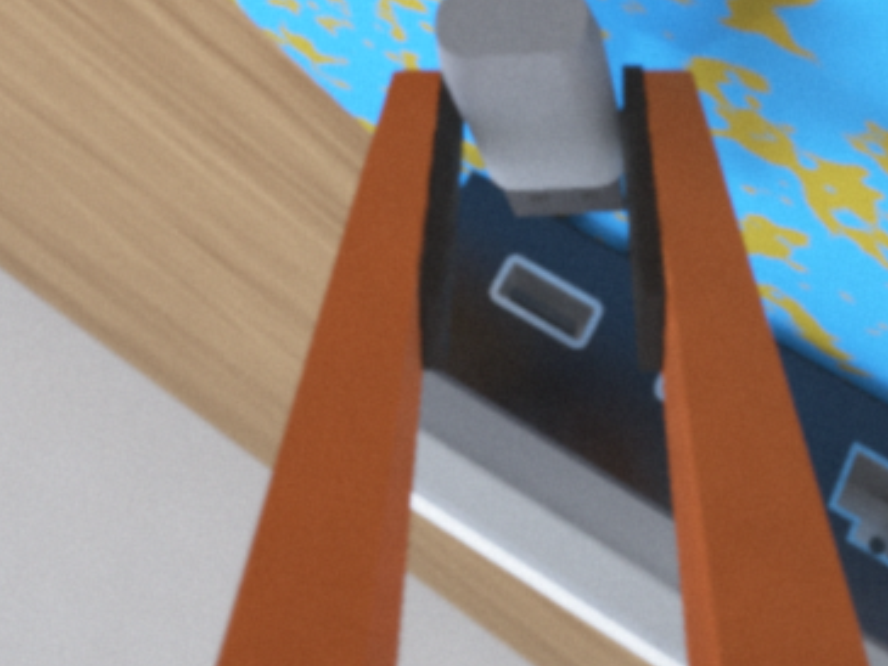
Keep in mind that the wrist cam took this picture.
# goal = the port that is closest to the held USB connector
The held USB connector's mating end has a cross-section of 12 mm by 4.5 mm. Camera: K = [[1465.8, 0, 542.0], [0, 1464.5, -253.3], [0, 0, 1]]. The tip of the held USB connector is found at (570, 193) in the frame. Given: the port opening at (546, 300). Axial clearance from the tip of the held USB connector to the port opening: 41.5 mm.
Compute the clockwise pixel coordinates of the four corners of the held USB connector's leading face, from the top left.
(515, 175), (625, 170), (627, 212), (515, 217)

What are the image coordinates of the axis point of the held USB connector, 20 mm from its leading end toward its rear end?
(547, 125)

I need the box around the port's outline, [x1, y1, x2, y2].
[495, 260, 596, 342]

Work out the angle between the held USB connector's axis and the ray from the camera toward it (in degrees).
19

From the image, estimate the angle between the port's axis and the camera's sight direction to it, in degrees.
16

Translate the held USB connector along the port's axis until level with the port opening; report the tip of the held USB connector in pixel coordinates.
(558, 304)

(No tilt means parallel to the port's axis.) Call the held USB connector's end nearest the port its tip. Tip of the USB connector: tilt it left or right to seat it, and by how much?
Left by 9°

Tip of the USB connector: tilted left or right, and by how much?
Right by 9°

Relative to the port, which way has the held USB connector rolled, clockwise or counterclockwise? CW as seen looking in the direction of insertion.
counterclockwise

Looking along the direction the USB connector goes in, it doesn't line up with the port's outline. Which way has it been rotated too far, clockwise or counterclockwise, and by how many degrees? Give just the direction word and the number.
counterclockwise 29

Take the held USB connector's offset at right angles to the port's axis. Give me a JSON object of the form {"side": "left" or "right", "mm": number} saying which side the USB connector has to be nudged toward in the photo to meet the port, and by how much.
{"side": "left", "mm": 1.6}

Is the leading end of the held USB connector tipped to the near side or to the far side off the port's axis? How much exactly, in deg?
2° to the far side

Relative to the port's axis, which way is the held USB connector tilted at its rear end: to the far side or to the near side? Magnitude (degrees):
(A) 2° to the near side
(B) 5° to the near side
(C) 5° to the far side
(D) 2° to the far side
A

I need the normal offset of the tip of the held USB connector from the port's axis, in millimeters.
1.6
